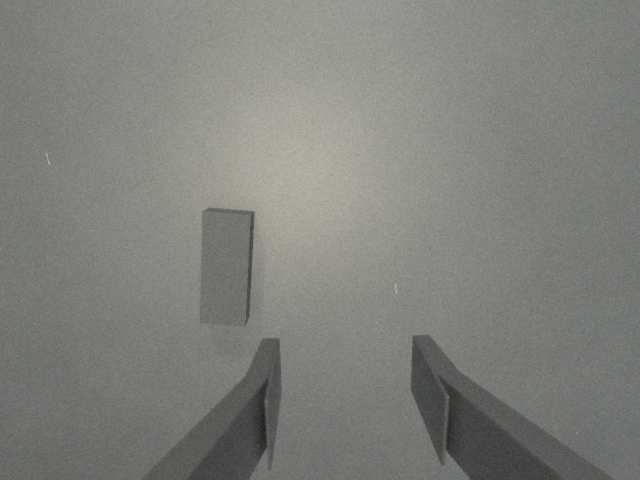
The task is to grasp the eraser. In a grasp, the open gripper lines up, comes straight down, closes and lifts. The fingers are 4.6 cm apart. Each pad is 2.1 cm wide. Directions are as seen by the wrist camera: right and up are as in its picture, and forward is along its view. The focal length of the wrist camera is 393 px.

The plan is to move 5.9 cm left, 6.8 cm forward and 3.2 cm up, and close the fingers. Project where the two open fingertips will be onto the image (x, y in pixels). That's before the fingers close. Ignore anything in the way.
(180, 264) and (268, 262)

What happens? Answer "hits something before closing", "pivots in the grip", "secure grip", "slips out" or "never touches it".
secure grip
